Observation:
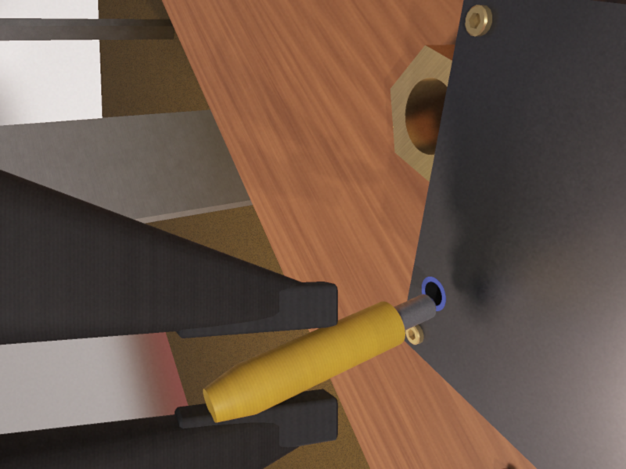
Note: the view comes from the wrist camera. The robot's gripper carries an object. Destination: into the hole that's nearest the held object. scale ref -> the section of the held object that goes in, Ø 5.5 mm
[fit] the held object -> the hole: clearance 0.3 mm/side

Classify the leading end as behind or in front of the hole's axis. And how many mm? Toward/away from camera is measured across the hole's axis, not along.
in front, 7.1 mm

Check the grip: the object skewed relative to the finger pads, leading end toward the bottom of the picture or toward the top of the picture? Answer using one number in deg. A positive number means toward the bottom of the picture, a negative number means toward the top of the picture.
-16.8

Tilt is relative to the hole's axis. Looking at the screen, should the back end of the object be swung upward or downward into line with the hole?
upward

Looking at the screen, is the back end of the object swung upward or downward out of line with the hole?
downward
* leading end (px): (429, 304)
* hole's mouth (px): (433, 293)
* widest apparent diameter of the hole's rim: 25 px
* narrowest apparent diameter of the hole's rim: 16 px
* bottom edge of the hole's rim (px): (437, 305)
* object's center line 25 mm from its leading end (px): (334, 348)
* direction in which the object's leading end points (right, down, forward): [0.86, -0.29, 0.43]
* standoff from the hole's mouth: 7.5 mm
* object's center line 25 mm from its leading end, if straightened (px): (332, 335)
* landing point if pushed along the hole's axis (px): (455, 296)
